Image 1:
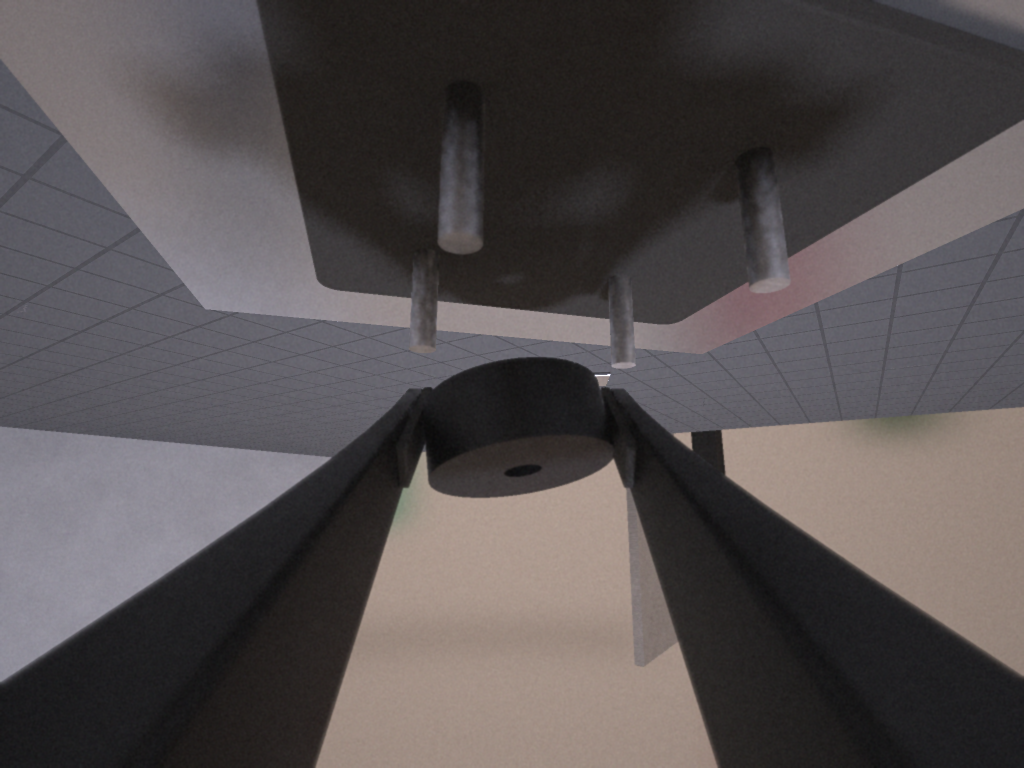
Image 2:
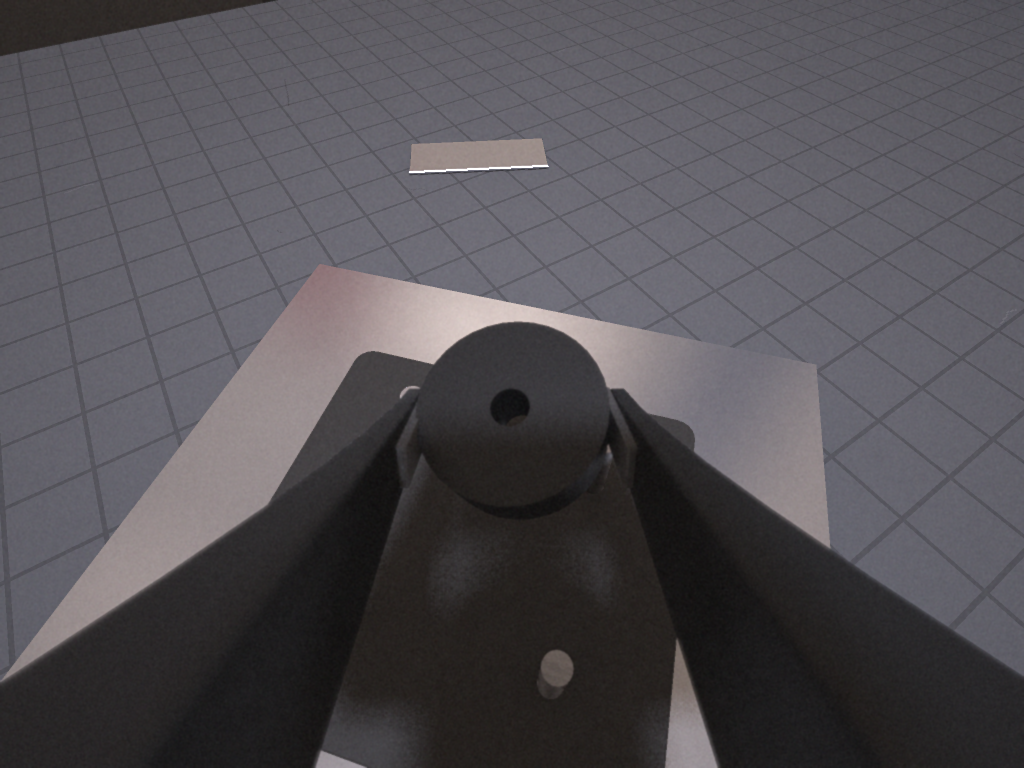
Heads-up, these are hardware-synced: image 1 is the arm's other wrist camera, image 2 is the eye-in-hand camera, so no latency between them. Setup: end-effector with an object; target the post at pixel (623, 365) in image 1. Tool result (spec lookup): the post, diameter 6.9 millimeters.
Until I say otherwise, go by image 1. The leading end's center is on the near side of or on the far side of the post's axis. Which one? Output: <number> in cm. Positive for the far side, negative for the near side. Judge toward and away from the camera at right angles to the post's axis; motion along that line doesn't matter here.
-2.50

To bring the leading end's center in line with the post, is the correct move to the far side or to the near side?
Far side

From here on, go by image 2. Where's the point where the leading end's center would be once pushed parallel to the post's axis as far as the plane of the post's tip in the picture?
(521, 460)

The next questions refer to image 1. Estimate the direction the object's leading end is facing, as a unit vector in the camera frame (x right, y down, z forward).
[-0.15, -0.89, 0.44]

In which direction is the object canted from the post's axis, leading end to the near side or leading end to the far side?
Far side

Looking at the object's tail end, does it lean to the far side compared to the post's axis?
No

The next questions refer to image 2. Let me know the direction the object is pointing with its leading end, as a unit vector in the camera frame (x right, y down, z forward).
[0.15, 0.39, 0.91]

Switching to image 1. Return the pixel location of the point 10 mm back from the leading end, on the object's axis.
(517, 439)

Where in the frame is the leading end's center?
(511, 400)

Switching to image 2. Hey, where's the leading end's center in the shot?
(521, 432)

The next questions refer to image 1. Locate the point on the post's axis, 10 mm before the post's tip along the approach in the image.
(625, 399)

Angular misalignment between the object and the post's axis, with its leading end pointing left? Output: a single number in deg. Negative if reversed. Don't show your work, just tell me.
10.2

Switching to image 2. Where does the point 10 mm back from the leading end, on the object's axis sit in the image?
(515, 418)

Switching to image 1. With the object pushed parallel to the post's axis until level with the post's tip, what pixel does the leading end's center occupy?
(511, 342)

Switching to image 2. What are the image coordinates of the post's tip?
(411, 395)

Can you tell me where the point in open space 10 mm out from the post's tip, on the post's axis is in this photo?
(405, 374)
